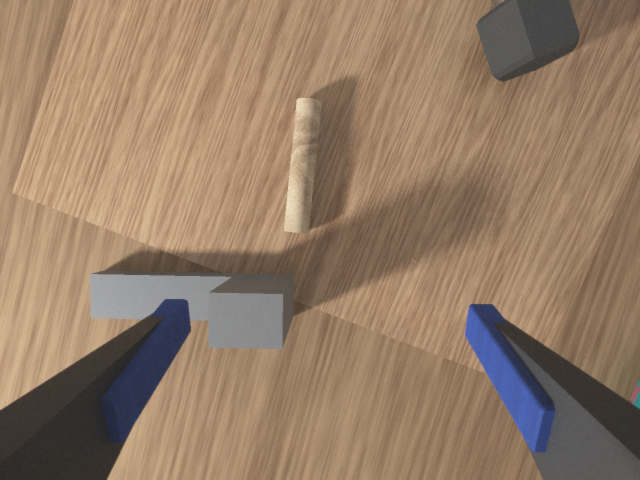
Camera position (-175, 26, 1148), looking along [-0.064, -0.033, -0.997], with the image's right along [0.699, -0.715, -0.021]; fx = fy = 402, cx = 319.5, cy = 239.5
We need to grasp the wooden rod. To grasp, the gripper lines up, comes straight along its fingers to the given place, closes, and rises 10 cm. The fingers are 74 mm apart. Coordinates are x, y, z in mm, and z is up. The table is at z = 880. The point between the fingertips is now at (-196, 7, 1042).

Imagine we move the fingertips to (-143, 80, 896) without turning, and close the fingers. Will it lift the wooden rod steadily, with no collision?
No.

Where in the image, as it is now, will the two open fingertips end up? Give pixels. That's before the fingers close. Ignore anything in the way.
(242, 113) and (362, 113)
